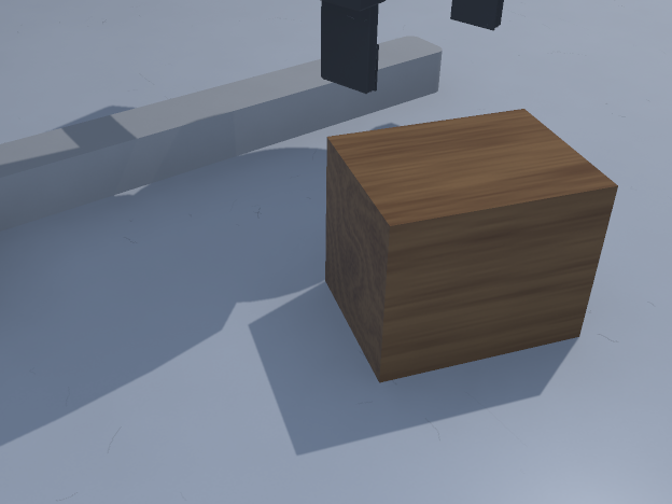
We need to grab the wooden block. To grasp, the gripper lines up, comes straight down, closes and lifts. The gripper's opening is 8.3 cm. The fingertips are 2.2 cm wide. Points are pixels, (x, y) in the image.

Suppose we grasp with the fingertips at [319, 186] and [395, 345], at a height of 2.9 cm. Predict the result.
It's held firmly, and lifts cleanly.
